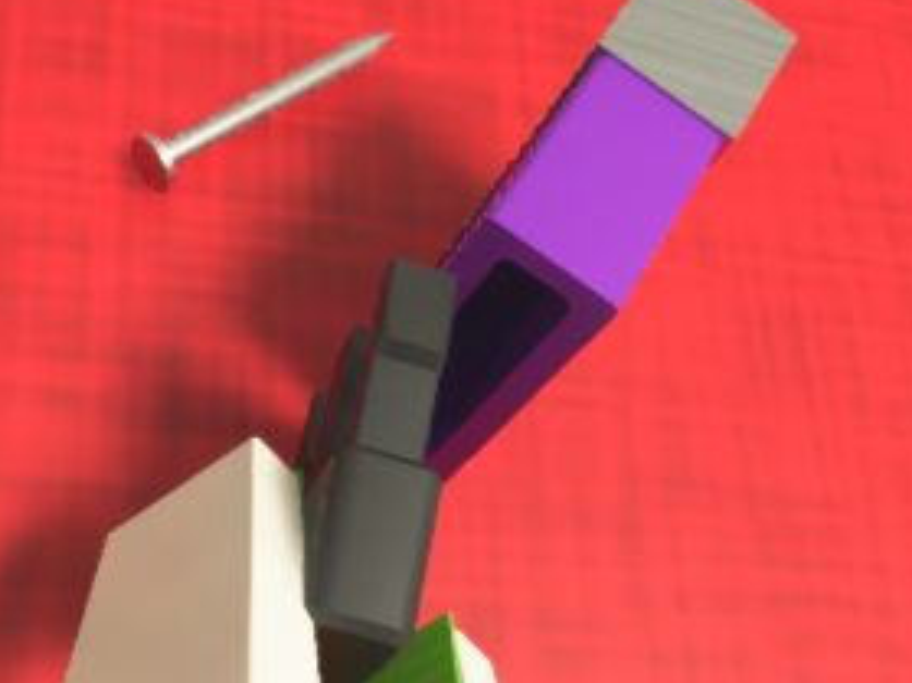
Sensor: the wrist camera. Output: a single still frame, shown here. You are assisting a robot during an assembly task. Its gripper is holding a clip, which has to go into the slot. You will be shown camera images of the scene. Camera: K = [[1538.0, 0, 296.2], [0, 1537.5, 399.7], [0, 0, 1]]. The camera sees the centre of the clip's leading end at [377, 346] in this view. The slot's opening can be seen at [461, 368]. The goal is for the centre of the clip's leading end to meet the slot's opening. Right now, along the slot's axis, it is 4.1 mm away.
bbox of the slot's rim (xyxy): [369, 253, 576, 461]
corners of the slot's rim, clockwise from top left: [503, 253], [576, 305], [428, 461], [369, 419]
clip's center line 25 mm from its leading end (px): [324, 588]
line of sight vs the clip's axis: 62°
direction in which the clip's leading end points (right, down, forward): [0.21, -0.88, 0.43]
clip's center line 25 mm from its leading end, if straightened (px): [238, 543]
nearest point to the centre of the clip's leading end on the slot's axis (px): [441, 398]
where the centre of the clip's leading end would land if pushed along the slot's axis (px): [398, 317]
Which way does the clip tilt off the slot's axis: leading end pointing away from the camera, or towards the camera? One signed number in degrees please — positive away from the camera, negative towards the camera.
-2
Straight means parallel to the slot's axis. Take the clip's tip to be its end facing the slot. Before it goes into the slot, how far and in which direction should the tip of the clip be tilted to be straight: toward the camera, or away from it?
2° away from the camera
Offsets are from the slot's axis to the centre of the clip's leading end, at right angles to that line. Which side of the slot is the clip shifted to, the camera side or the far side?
The camera side, 1.2 mm.
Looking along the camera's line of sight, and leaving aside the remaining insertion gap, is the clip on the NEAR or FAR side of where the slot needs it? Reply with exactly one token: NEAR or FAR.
NEAR
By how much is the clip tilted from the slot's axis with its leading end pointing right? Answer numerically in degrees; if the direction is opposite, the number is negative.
-20
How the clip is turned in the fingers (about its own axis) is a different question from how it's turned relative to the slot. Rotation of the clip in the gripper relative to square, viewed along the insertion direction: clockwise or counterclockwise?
Counterclockwise
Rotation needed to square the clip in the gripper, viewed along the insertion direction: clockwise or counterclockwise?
Clockwise
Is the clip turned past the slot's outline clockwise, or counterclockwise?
counterclockwise
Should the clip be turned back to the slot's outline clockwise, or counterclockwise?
clockwise
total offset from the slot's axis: 8.0 mm
